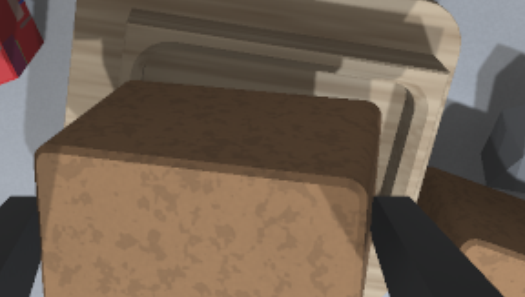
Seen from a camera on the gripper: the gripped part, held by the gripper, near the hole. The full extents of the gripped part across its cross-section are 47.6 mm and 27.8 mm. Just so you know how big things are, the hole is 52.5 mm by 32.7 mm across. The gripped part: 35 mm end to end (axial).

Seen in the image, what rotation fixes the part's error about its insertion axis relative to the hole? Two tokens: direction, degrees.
clockwise 9
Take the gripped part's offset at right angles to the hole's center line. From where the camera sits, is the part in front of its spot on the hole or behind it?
in front
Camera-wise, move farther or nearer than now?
Farther
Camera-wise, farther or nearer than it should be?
Nearer
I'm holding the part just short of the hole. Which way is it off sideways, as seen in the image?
Left.
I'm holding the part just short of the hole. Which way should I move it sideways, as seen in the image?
Right.
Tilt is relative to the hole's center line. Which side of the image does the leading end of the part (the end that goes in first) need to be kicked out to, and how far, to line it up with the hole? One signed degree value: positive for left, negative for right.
15°
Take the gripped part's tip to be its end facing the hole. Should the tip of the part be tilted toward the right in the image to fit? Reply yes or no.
no
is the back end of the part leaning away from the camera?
no
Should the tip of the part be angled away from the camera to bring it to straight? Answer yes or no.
no
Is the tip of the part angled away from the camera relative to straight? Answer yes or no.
yes
